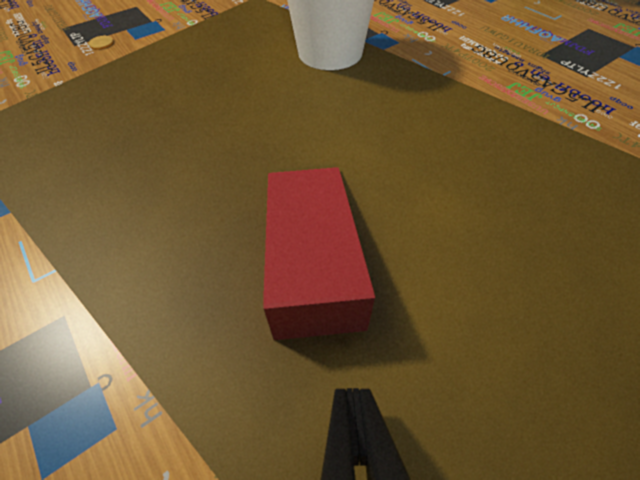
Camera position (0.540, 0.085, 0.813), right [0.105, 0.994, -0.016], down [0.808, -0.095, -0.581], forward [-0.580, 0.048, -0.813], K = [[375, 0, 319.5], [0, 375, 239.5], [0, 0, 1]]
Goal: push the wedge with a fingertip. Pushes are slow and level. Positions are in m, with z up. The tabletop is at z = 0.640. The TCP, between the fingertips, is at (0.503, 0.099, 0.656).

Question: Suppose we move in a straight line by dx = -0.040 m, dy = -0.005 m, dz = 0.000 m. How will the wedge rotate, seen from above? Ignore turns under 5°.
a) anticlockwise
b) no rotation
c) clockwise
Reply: b

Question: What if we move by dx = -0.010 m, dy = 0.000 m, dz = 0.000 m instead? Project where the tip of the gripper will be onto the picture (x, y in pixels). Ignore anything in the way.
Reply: (348, 368)

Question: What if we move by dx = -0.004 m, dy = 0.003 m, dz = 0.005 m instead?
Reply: (358, 377)

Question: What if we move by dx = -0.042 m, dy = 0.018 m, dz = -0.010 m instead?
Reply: (374, 302)
